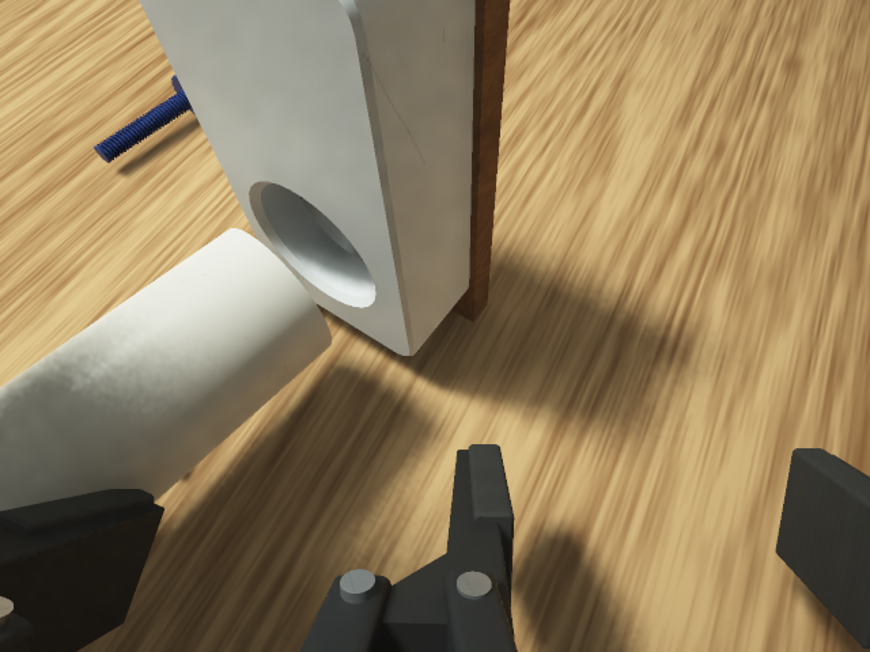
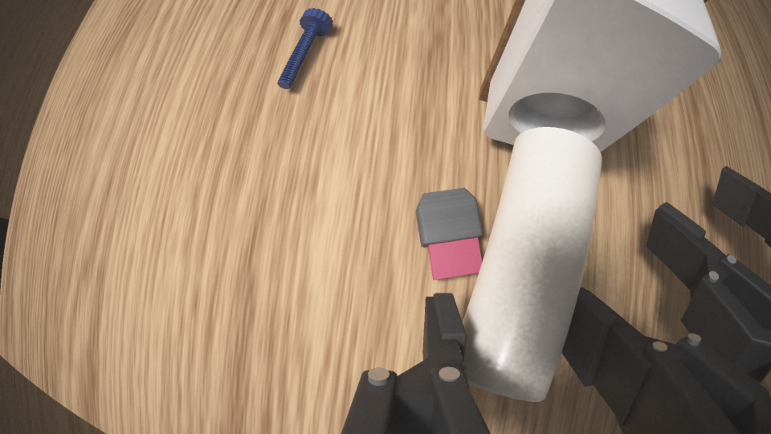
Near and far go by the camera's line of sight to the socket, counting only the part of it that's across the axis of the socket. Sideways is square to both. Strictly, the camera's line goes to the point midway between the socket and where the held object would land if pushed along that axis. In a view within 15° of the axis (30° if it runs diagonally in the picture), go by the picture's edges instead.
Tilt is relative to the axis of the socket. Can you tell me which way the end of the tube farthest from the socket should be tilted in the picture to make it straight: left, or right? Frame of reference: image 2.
Right

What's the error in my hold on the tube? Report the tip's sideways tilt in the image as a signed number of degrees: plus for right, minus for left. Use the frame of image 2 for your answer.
4°

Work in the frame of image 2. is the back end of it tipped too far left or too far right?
left

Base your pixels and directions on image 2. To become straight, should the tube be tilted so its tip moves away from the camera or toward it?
It should be tilted so its tip moves toward the camera.

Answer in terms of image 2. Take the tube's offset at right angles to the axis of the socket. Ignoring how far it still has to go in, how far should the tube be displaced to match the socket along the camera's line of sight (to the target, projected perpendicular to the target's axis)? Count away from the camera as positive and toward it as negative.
-1.2 mm

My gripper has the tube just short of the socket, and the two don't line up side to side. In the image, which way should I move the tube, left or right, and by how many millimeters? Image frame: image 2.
Left, 1.4 mm

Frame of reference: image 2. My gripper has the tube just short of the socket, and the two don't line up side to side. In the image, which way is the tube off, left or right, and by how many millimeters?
Right, 1.4 mm

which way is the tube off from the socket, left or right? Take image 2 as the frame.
right
